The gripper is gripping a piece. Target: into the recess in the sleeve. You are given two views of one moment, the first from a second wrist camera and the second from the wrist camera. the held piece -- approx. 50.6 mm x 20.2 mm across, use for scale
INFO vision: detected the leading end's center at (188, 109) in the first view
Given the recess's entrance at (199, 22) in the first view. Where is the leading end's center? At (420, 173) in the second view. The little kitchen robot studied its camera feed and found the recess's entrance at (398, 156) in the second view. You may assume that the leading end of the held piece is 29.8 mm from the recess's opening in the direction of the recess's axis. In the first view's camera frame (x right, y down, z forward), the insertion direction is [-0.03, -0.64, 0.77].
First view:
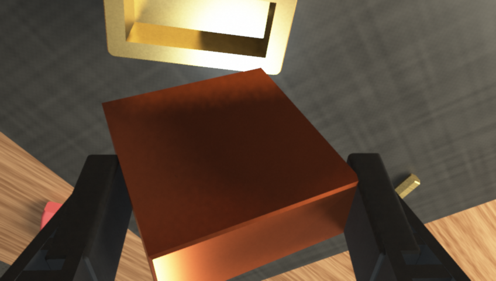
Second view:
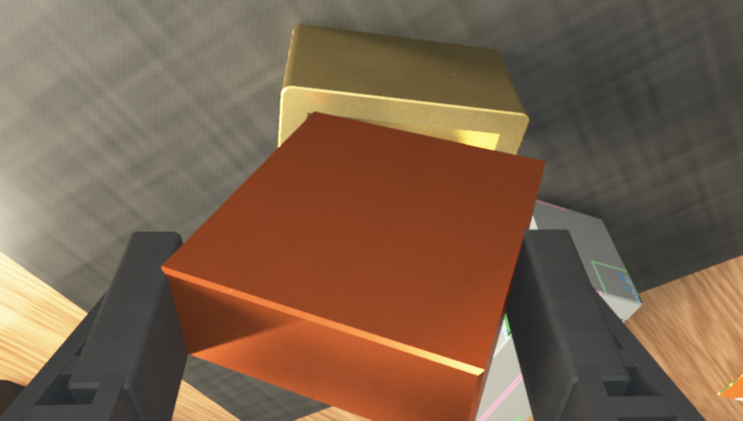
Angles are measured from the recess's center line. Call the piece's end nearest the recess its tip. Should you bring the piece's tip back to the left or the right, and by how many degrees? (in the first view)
The right, 23°
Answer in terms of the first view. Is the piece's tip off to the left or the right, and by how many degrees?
The left, 23°
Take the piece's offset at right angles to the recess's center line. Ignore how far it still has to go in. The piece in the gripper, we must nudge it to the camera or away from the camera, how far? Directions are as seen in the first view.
To the camera, 16.5 mm.
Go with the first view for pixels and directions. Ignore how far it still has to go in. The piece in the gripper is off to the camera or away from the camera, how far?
Away from the camera, 16.5 mm.
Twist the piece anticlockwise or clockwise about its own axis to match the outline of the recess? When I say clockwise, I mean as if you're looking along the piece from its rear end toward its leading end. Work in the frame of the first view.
Clockwise
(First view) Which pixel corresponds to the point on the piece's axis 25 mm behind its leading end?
(216, 159)
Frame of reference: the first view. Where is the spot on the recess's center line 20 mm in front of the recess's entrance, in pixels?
(194, 48)
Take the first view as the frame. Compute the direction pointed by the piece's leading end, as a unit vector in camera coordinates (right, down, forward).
[-0.42, -0.61, 0.67]
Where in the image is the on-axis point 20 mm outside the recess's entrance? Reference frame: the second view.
(402, 202)
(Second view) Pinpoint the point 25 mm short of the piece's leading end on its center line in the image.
(380, 241)
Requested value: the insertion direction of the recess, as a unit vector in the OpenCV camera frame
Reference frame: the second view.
[-0.03, -0.64, 0.77]
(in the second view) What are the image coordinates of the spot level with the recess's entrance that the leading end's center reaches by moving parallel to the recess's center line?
(410, 104)
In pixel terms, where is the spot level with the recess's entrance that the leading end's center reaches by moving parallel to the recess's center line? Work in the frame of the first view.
(195, 63)
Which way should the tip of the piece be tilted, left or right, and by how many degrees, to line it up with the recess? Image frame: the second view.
Left, 22 degrees
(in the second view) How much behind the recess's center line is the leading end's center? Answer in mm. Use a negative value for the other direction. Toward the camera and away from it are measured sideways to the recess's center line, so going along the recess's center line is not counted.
-15.7
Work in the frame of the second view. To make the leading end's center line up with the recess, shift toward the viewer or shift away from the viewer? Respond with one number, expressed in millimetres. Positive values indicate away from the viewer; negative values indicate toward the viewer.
+15.7
